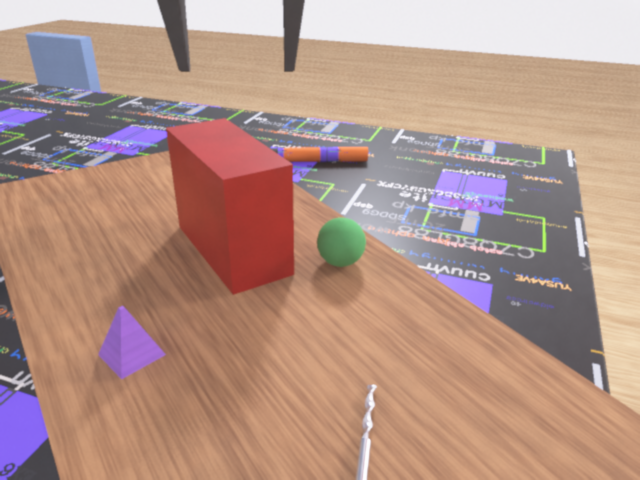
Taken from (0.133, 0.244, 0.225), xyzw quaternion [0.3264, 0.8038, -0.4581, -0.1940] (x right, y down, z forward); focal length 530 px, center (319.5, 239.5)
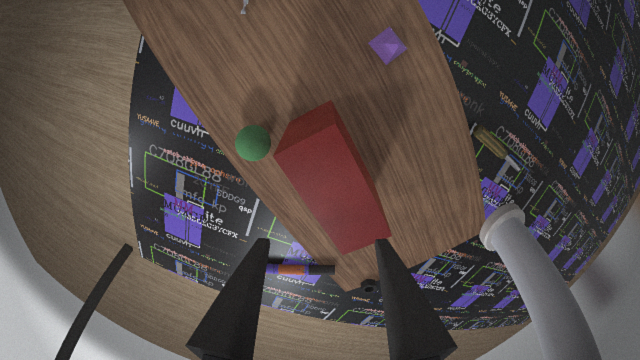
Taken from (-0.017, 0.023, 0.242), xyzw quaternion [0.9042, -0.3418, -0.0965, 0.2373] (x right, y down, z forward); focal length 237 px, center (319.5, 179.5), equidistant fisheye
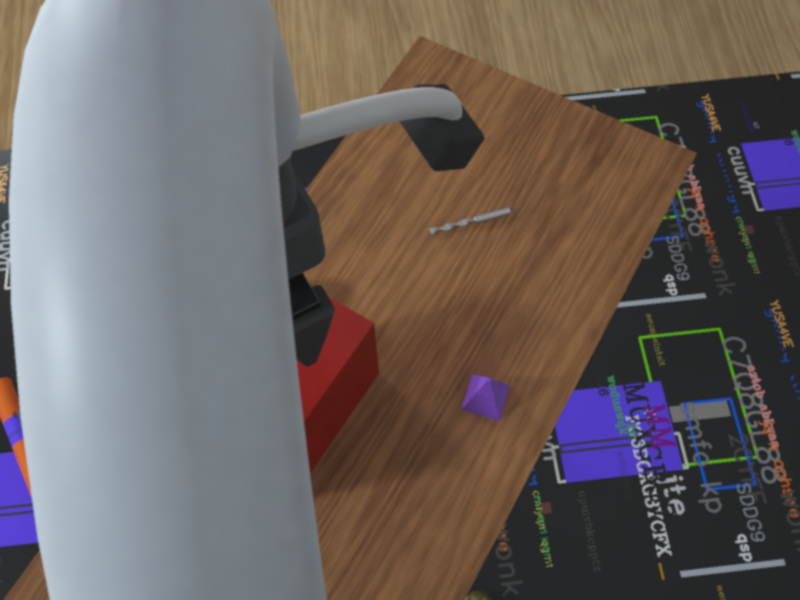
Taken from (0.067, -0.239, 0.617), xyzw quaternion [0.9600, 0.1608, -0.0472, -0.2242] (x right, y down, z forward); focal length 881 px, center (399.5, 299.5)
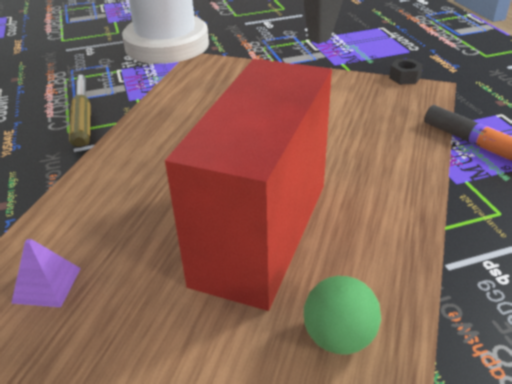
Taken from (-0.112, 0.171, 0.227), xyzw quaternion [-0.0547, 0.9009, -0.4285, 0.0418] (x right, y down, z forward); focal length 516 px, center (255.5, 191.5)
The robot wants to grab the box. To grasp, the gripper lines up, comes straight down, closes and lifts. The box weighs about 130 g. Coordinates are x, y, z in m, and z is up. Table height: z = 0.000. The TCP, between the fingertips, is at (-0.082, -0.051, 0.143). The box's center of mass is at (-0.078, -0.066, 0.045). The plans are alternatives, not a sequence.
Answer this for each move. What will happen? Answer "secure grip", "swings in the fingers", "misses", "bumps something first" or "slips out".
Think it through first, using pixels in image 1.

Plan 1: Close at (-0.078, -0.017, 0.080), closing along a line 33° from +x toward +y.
Open fingertips: (254, 195) and (282, 159)
Their height above the table: 0.080 m
Way in: clear.
The fingers overlap it by 0.010 m from their tips.
They meet a corner or a slope.
That's too steep for friction to hold.
Answer: slips out

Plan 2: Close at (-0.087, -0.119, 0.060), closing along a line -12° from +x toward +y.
Open fingertips: (161, 167) and (232, 152)
Their height above the table: 0.060 m
Way in: clear.
The fingers overlap it by 0.029 m from their tips.
Width at the pads: 0.049 m
Once gripped, the pads press on it head-on.
Weight: about 130 g
Center of mass: (228, 199), 0.053 m horizontally from the middle of where it's gripped
The pads can hold that.
Answer: secure grip

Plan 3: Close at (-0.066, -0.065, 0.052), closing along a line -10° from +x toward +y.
Open fingertips: (176, 206) and (252, 186)
Their height above the table: 0.052 m
Way in: a finger hits the box at (252, 142).
Answer: bumps something first

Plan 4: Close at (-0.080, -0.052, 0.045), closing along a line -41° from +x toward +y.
Open fingertips: (201, 204) and (283, 203)
Their height above the table: 0.045 m
Way in: a finger hits the box at (194, 148).
Answer: bumps something first
